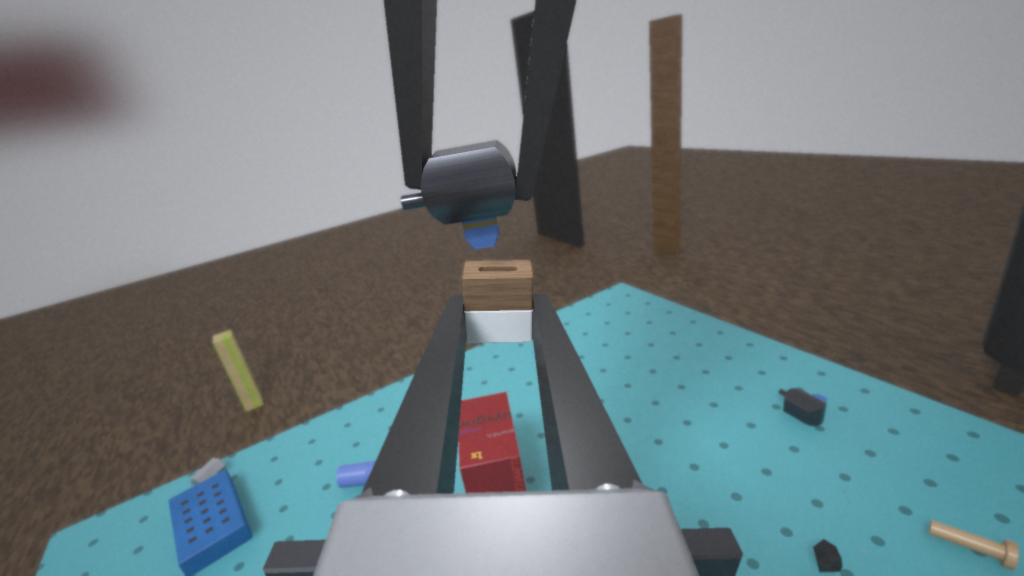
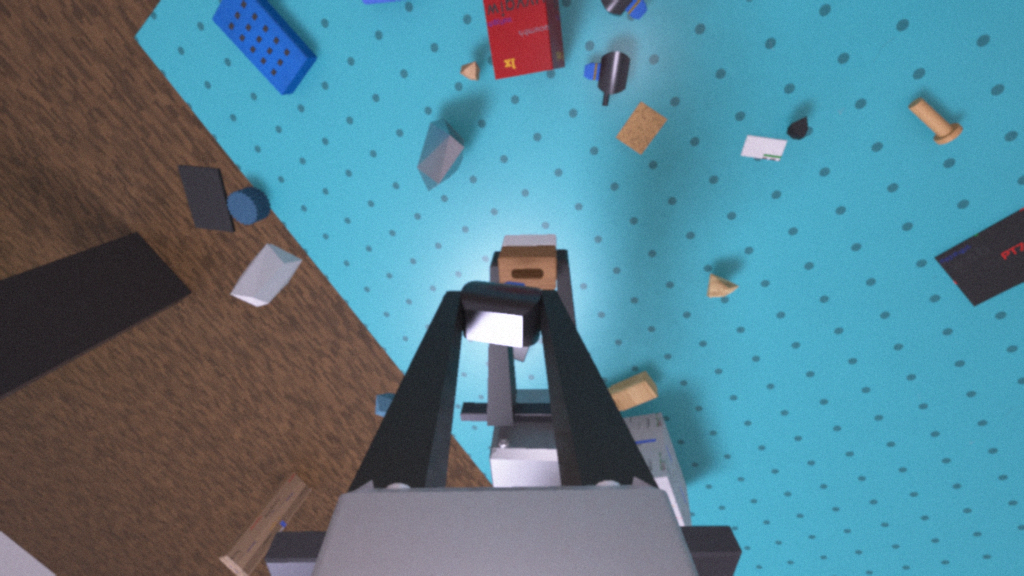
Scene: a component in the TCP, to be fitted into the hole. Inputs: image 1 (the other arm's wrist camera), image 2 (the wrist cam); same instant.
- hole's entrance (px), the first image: (497, 268)
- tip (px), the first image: (484, 246)
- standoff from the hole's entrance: 9 mm
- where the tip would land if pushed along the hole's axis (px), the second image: (517, 274)
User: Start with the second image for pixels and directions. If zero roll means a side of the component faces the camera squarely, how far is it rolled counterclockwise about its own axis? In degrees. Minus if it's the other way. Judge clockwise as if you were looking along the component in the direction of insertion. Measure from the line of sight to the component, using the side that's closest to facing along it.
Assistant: +23.2
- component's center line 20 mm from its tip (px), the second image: (503, 309)
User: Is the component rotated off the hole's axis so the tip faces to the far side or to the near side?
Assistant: near side
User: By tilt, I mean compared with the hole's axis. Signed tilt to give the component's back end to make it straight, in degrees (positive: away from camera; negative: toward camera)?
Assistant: -2.1°
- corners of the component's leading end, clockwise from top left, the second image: (506, 281), (524, 283), (524, 287), (506, 285)
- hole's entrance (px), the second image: (527, 273)
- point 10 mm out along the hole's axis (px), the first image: (497, 241)
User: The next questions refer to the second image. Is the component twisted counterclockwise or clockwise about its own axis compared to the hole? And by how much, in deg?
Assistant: 2.9° clockwise
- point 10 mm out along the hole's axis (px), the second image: (526, 284)
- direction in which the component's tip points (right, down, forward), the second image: [0.25, -0.48, 0.84]
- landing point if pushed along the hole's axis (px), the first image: (485, 269)
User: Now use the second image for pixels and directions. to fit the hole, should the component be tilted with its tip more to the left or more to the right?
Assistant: left
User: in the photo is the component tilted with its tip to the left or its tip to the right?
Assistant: right
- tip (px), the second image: (515, 284)
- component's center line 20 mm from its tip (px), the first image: (472, 189)
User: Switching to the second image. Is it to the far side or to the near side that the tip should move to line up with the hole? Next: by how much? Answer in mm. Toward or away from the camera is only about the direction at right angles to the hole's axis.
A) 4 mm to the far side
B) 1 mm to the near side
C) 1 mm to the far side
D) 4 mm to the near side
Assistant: B
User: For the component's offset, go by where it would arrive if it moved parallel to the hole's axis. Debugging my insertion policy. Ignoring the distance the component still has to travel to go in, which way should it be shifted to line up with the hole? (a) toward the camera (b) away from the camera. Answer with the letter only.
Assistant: a
